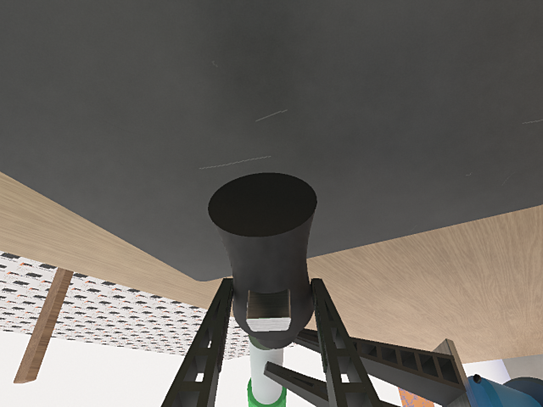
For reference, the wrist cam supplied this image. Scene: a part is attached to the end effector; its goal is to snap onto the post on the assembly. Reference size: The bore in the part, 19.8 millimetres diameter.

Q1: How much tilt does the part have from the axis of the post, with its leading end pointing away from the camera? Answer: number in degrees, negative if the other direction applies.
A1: 3

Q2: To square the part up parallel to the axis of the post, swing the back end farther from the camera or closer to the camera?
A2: farther

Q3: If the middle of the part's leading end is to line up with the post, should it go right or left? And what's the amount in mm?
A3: left, 5.1 mm

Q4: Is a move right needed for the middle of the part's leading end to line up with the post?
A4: no

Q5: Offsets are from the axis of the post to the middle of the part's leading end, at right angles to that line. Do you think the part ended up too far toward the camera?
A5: Yes

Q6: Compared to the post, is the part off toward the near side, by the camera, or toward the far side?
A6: Toward the near side, 1.8 mm.
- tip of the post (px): [266, 333]
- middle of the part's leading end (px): [276, 327]
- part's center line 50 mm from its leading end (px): [268, 259]
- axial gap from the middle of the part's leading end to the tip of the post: 7.9 mm
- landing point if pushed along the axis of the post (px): [275, 336]
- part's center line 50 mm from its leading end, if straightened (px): [277, 255]
